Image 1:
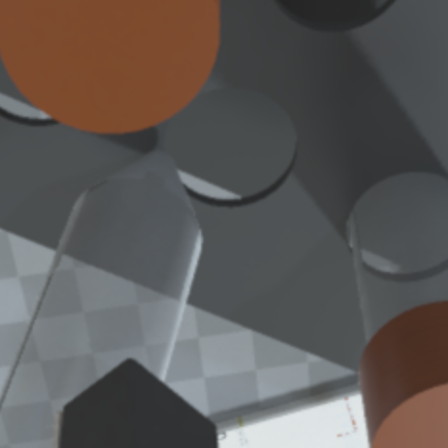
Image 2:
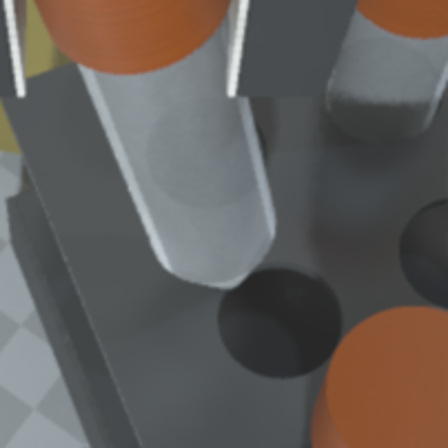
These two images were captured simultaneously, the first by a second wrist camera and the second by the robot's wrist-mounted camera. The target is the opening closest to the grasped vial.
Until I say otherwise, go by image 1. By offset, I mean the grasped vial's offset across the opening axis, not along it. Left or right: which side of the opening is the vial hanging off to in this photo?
left

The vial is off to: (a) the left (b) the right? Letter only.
a

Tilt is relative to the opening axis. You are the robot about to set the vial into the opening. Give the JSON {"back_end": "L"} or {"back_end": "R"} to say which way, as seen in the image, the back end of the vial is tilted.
{"back_end": "L"}

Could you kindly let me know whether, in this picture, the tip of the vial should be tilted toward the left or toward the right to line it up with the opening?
The tip should be tilted toward the left.

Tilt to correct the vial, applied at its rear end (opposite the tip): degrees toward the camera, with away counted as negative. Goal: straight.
5°
